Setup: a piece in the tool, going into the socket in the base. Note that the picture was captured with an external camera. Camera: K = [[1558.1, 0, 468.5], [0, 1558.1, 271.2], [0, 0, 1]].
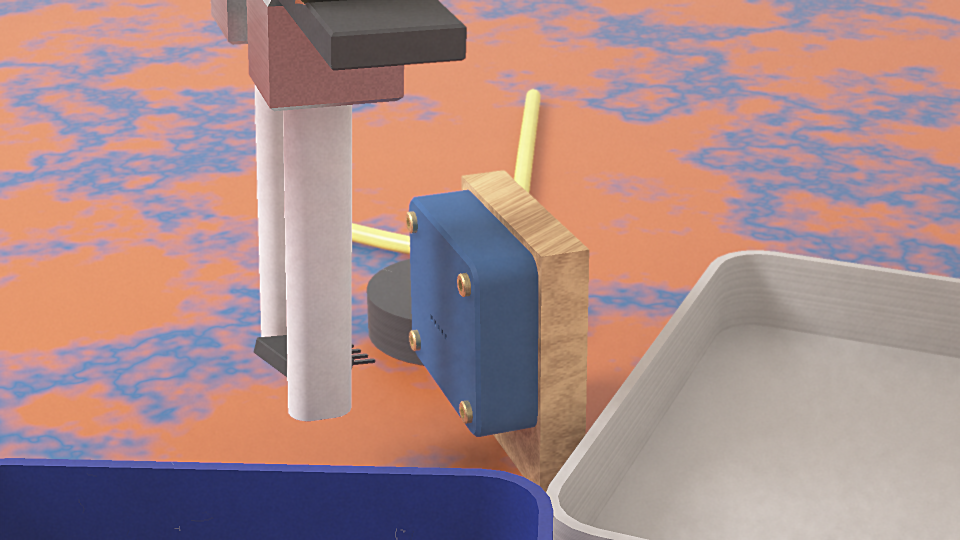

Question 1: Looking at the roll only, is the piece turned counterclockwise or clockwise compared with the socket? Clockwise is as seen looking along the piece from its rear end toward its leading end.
Clockwise

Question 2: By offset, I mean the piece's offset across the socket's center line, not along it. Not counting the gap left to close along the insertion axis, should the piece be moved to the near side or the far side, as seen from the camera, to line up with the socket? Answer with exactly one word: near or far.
far

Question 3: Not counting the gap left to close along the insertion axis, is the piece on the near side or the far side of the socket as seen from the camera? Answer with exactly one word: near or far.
near

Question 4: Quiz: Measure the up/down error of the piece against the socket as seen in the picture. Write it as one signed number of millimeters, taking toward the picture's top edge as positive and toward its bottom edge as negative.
-2 mm

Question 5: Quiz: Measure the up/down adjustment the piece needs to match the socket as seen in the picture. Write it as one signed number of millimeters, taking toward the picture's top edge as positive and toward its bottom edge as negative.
+2 mm

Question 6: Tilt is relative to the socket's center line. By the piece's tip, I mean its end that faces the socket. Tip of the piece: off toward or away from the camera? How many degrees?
Away, 29°

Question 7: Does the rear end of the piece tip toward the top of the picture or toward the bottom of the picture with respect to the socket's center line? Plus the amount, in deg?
Up, 3°

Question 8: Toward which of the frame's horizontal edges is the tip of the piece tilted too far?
Toward the bottom edge

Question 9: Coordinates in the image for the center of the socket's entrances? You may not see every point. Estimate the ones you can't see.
(438, 327)

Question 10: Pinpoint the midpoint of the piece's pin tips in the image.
(359, 350)

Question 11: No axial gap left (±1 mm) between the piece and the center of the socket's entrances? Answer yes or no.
No

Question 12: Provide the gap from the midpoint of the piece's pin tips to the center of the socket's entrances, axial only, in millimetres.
19 mm

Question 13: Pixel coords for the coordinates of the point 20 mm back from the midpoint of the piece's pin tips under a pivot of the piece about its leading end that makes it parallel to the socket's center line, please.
(270, 365)

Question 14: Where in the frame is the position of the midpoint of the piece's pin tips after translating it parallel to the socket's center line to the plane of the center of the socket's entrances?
(442, 337)
